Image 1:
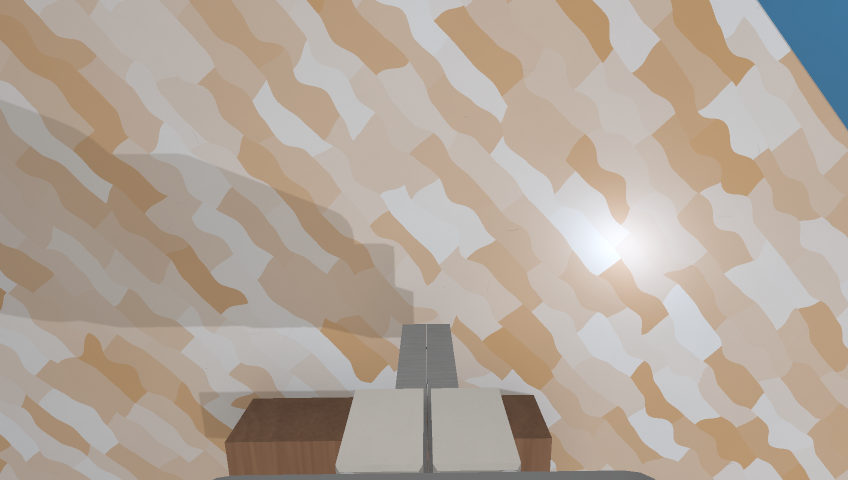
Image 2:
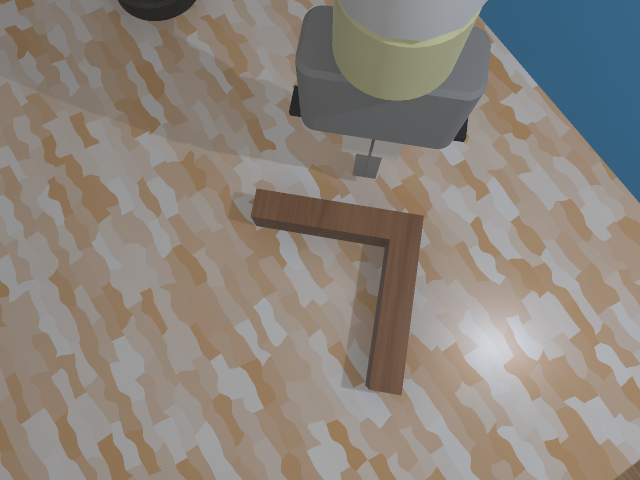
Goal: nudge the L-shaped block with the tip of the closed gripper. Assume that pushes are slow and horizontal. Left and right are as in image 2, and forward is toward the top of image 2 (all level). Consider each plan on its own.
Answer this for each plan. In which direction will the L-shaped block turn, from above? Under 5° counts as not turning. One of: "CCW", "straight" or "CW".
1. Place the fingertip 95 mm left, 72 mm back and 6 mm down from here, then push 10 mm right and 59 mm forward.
CW
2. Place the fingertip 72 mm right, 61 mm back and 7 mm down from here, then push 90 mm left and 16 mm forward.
CCW
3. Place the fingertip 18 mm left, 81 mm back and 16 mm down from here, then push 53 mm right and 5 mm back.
straight
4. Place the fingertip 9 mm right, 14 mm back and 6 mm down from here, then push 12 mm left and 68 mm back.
straight
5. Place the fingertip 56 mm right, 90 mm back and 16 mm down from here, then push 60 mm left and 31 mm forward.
CCW
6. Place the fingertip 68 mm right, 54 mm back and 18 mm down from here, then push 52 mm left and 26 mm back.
straight
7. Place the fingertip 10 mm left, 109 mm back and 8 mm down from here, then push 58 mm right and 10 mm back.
CCW
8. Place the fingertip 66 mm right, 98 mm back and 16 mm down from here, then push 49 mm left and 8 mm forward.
straight
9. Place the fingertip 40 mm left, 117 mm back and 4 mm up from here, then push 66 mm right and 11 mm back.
CCW
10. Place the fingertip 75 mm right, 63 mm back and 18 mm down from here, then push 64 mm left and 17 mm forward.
CCW
